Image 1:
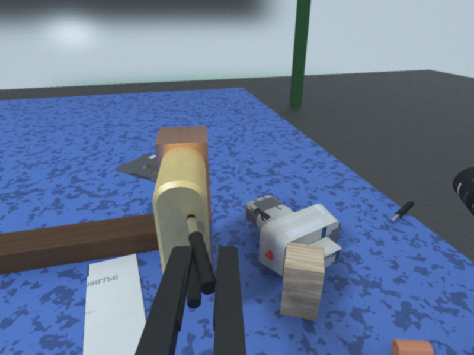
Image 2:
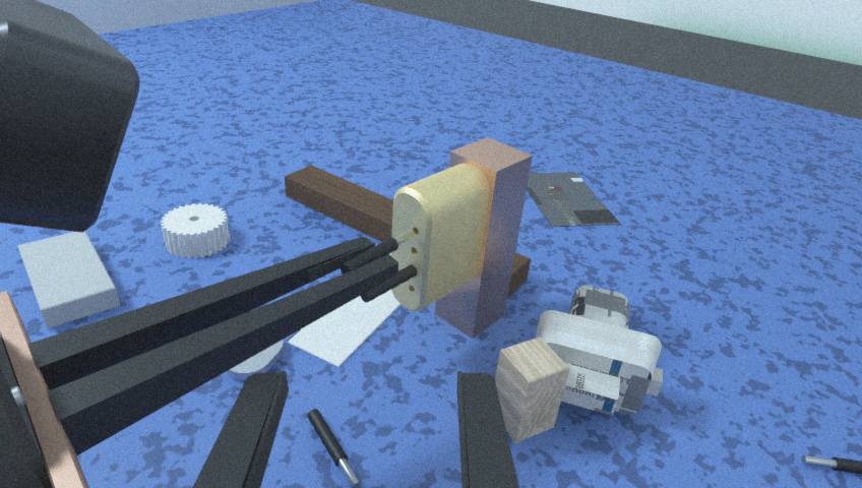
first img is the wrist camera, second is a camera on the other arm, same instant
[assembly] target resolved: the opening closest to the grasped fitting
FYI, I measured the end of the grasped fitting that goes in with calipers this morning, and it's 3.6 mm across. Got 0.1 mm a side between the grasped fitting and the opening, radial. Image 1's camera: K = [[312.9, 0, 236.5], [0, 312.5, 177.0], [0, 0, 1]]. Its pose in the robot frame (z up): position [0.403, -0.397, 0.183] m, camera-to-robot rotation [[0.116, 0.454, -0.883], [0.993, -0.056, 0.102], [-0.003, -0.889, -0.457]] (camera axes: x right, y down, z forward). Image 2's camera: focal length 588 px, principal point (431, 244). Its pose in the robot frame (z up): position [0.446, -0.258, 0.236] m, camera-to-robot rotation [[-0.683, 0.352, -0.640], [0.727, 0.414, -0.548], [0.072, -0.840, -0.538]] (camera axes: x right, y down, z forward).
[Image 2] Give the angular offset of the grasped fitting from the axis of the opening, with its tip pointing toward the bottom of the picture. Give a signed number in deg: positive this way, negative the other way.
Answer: -3

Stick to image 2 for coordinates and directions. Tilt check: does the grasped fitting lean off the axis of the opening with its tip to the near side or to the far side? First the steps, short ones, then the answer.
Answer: If it were straight, the grasped fitting would be seen about 51° from end-on
It's seen about 43° from end-on
Its back end leans 51 - 43 = 8° to the near side, so its tip points to the far side
Answer: far side
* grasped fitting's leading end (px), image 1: (191, 220)
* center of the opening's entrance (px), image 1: (191, 217)
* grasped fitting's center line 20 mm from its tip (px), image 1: (198, 247)
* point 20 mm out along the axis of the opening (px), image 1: (190, 247)
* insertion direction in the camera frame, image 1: [-0.12, -0.45, 0.88]
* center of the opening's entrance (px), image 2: (415, 231)
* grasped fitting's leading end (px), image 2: (411, 233)
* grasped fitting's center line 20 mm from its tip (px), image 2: (382, 250)
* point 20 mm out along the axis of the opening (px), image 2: (381, 247)
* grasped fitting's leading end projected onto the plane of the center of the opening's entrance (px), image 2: (415, 231)
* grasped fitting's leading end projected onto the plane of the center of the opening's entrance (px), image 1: (191, 217)

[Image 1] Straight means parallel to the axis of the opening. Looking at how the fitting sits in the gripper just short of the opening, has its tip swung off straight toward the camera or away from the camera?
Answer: Its tip has swung 4° away from the camera.

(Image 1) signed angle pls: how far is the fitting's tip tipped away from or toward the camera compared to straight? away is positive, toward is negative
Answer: +4°
